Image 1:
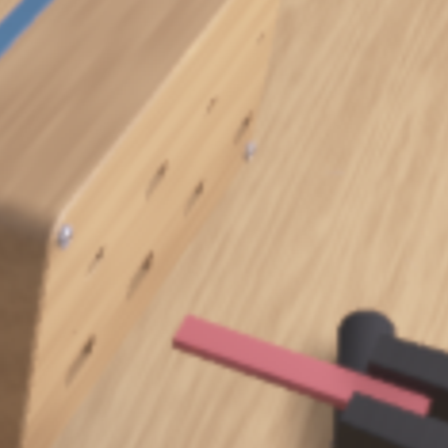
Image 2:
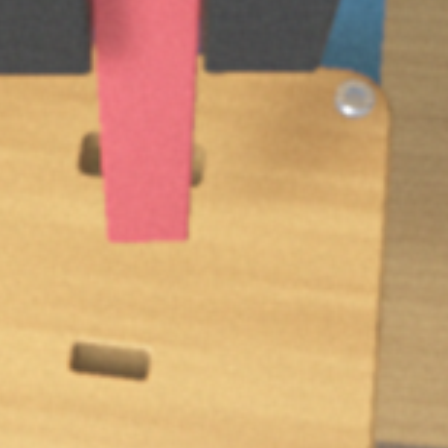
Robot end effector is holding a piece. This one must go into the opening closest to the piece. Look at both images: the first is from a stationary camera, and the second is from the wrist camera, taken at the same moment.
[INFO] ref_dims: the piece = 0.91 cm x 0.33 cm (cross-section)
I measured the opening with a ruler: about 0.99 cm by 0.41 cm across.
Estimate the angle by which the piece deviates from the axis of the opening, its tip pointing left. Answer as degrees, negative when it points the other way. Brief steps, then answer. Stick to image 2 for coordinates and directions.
Tip at (147, 228)
30 mm back along its center line: (146, 81)
If it were straight, that would be at (145, 81)
The difference has a component of 1.5 px right
At about 10.82 px/mm, that's 1.5 / 10.82 = 0.1 mm
Its tail end leans asin(0.1 / 30) = 0° that way
Answer: 0
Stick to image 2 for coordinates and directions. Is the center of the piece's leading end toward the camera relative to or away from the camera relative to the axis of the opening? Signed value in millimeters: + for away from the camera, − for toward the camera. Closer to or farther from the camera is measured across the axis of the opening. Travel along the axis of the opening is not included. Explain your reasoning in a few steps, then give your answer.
Image 2: tip at (147, 228), opening at (110, 359)
Image 1: tip at (179, 330), opening at (95, 263)
Let g be the gap along the axis, d the offset away from image 2's camera, and s the offset to the right in image 2
s ≈ 5.0 mm
In image 2 it looks 13.9 mm out along the axis: 0.37 g + 0.93 d - 0.04 s = 13.9
In image 1 it looks 22.1 mm out along the axis: 0.97 g + 0.17 d - 0.16 s = 22.1
Solving: g = 22.5 mm, d = 6.2 mm
Answer: +6.2
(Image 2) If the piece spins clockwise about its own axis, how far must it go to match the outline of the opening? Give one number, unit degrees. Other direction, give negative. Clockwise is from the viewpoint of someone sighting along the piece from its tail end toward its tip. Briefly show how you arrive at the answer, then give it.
Across its tip, its midline runs from (106, 229) to (188, 228)
Matched to the opening, that would run from (107, 224) to (188, 233)
So it's rolled about 8° counterclockwise
Answer: +8
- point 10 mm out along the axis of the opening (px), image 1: (137, 277)
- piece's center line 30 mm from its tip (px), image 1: (310, 377)
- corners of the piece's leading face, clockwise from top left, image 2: (106, 216), (188, 215), (188, 241), (106, 242)
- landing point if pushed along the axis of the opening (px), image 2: (148, 310)
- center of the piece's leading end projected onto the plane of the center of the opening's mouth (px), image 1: (84, 297)
